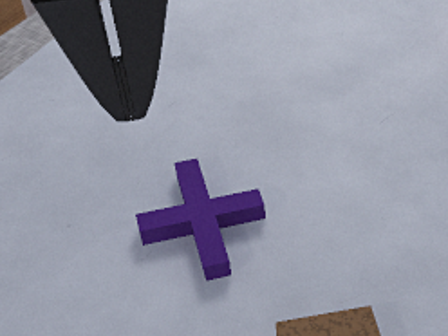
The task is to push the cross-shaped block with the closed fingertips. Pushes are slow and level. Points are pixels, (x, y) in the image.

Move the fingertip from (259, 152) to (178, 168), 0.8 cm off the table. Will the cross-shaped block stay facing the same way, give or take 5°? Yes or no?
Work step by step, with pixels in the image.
In the image, it goes mostly left.
The center of mass is at (201, 216).
The push's line passes above the center of mass.
Pushing left, above the center of mass, turns it counterclockwise.
Answer: No
